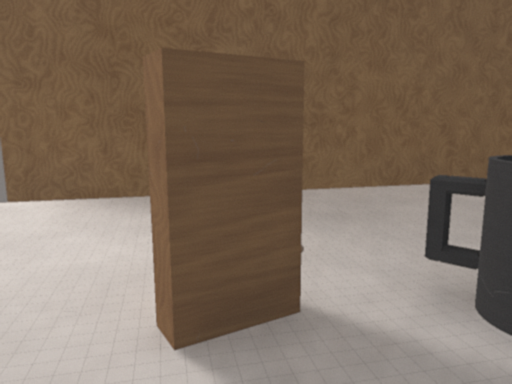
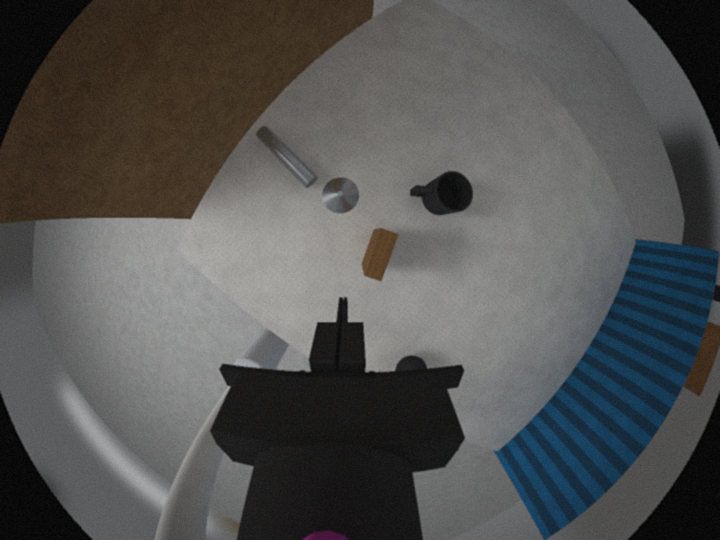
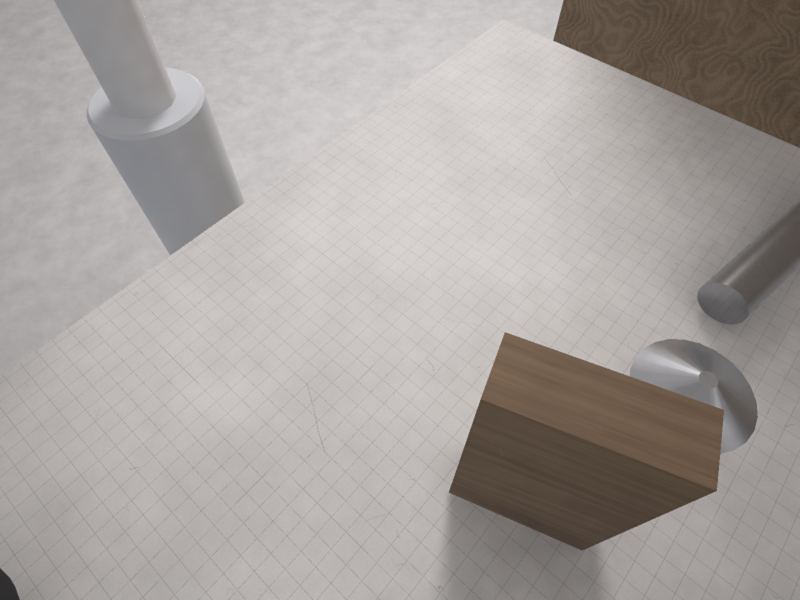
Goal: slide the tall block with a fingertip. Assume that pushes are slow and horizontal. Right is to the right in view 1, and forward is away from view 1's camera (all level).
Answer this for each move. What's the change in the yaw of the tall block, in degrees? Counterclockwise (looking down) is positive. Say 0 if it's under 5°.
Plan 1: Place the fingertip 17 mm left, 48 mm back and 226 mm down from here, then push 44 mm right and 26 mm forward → 0
